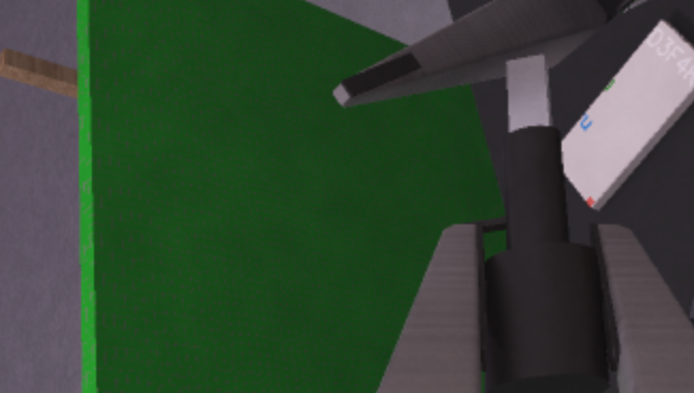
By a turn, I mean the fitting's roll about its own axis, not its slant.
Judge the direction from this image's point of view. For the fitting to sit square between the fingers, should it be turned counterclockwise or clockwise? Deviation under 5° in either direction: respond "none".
Clockwise

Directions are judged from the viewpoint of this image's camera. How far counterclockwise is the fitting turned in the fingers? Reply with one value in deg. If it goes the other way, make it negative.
16
